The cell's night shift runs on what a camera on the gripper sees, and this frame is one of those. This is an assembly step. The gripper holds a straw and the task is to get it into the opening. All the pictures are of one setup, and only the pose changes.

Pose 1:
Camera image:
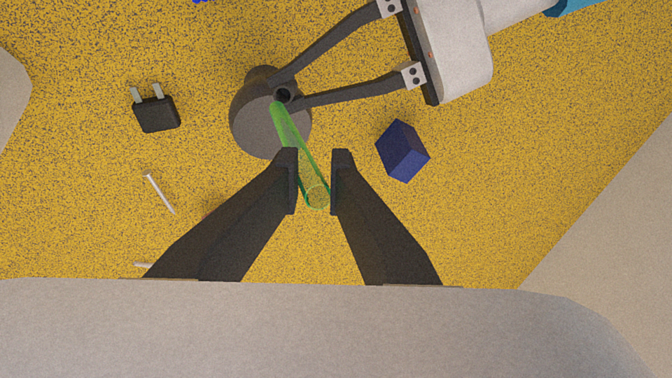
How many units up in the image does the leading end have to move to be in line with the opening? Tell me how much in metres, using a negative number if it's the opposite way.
0.0037
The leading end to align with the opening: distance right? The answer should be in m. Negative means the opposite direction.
0.0011
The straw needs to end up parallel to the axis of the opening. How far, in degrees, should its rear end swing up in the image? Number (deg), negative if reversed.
-1
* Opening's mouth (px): [282, 95]

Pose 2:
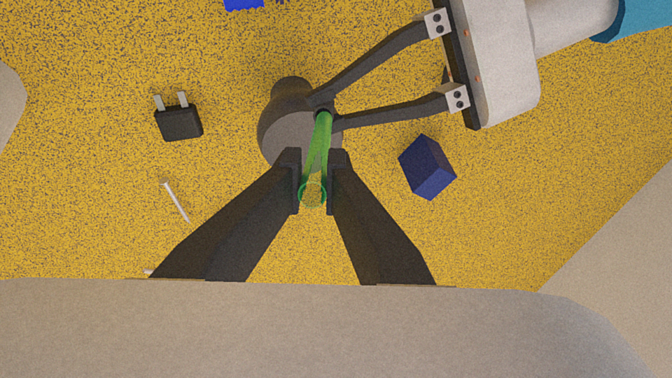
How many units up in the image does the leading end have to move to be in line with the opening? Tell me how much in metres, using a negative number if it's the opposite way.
0.0013
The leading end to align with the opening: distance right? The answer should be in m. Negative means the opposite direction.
-0.0009
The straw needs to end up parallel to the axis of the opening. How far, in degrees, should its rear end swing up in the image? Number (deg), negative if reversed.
-4
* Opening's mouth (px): [323, 116]

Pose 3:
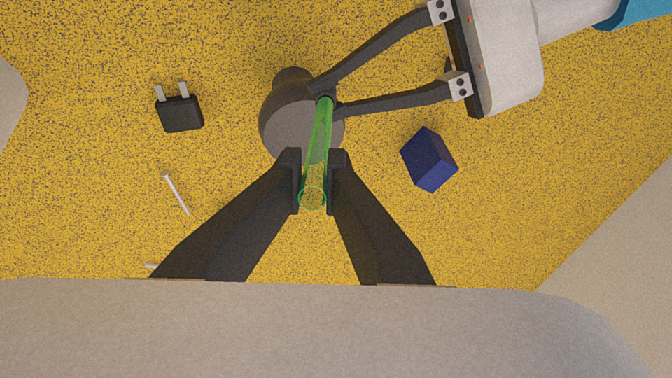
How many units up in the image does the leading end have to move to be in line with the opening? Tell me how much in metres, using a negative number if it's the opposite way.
0.0000
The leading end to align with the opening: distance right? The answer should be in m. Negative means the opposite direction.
0.0000
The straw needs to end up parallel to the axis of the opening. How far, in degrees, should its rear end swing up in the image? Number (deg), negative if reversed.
0
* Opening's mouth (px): [325, 103]

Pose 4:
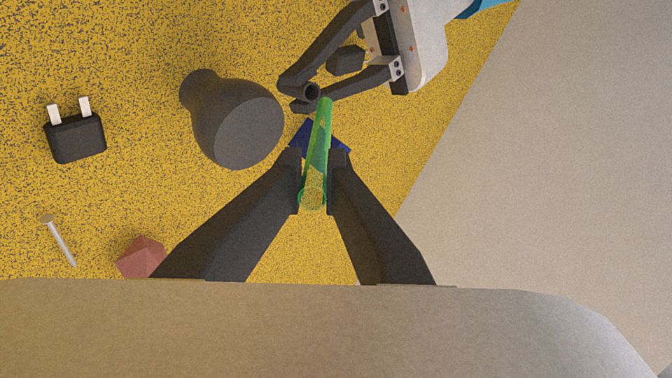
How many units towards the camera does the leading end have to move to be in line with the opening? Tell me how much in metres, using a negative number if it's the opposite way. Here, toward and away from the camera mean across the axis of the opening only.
0.0018
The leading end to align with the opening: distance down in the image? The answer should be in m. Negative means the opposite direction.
-0.0053
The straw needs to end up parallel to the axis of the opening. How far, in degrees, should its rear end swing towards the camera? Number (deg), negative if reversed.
-32
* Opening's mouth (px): [311, 92]

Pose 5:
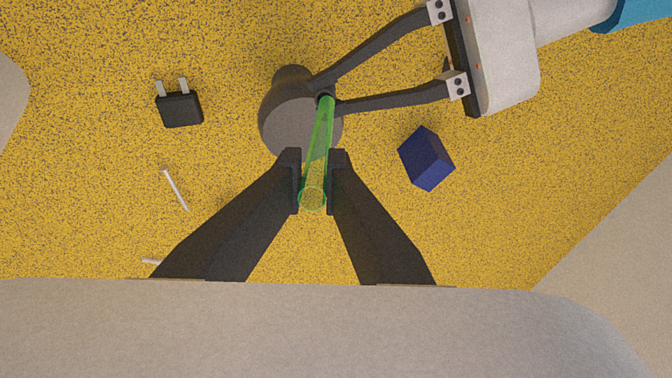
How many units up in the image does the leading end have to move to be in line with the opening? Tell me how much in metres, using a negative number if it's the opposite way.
0.0001
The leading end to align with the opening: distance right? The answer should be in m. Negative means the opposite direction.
-0.0019
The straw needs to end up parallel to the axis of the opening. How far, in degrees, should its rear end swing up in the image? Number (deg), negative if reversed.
0
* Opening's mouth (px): [324, 100]
